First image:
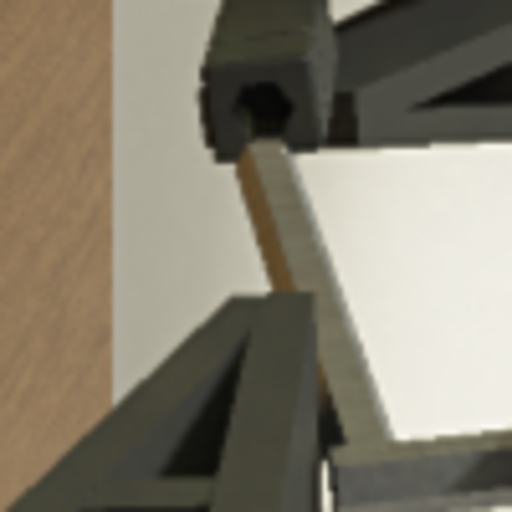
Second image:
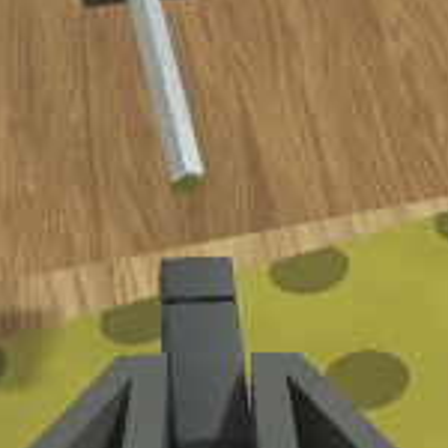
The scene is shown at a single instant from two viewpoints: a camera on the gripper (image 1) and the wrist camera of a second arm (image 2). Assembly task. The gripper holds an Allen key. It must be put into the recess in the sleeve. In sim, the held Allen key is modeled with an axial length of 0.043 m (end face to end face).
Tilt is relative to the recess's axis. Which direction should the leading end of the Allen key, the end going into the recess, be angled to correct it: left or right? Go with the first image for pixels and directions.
right
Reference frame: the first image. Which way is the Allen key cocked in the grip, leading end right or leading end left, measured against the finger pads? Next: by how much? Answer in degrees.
11° left
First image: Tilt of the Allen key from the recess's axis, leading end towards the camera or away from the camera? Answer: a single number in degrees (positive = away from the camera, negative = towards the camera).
-4
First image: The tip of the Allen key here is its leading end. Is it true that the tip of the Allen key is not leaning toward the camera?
No
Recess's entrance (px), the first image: (262, 110)
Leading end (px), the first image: (265, 165)
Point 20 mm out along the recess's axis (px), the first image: (242, 203)
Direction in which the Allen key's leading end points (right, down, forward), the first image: [-0.19, -0.31, 0.93]
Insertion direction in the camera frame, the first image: [0.00, -0.21, 0.98]
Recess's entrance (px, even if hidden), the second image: (194, 282)
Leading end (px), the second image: (187, 184)
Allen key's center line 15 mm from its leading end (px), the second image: (161, 77)
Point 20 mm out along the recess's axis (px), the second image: (181, 150)
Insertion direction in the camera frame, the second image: [0.07, 0.64, -0.77]
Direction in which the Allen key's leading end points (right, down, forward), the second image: [0.19, 0.75, -0.63]
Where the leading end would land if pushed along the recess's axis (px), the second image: (197, 275)
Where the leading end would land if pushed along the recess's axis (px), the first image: (276, 105)
